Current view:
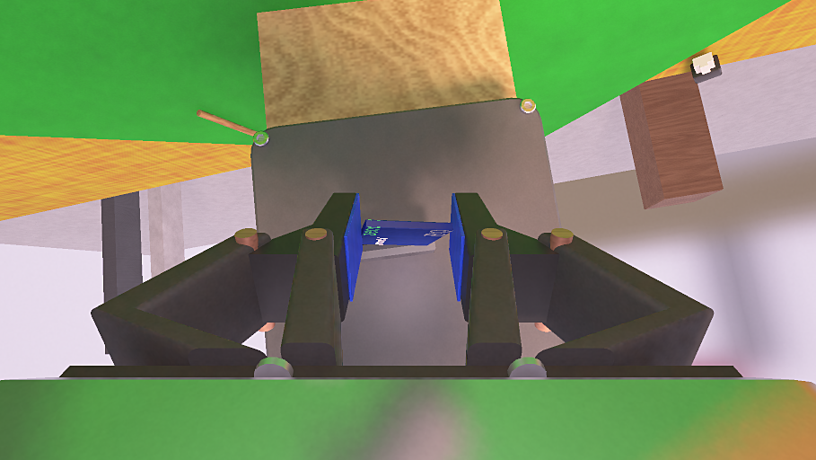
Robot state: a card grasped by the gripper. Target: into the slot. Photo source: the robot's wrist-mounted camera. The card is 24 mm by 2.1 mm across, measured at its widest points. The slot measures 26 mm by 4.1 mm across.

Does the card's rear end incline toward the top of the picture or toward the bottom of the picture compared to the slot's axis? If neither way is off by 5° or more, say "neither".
neither
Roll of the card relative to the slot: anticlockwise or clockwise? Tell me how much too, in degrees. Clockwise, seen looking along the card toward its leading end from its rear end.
clockwise, 7.5°
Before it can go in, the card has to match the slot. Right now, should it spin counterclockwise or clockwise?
counterclockwise
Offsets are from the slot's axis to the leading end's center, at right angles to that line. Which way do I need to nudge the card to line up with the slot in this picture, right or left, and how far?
Left, 0.8 mm
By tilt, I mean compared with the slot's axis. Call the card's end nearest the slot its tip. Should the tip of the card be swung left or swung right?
It should be swung right.
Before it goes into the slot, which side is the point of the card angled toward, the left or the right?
It's angled toward the left.
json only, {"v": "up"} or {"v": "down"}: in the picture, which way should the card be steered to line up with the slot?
{"v": "up"}
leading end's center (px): (392,241)
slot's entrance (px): (390,242)
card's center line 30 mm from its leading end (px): (409,226)
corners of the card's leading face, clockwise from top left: (357,237), (426,239), (426,245), (357,244)
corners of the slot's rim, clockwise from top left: (354,241), (426,232), (427,243), (355,252)
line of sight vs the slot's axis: 7.7°
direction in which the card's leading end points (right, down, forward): [-0.19, 0.16, 0.97]
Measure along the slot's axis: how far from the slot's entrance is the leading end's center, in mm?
Hard to tell when looking along the axis: probably 0 to 15 mm. A side view would help.
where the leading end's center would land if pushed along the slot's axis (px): (393,244)
